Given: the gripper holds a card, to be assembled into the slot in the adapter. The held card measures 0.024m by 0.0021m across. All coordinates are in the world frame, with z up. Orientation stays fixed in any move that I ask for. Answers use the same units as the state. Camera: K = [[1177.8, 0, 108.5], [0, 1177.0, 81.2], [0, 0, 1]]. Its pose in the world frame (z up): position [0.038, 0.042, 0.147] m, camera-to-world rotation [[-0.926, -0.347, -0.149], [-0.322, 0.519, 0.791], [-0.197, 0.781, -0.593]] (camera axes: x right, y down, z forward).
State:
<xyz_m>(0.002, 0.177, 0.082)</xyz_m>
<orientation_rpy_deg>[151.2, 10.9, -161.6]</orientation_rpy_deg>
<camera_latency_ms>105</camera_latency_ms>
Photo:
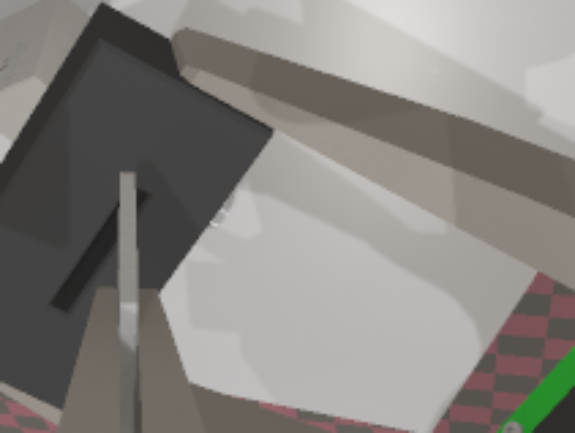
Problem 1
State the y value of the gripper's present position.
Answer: 0.177 m
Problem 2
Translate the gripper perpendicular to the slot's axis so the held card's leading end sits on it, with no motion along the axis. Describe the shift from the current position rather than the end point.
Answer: (0.001, 0.008, 0.005)
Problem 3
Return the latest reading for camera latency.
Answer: 105 ms
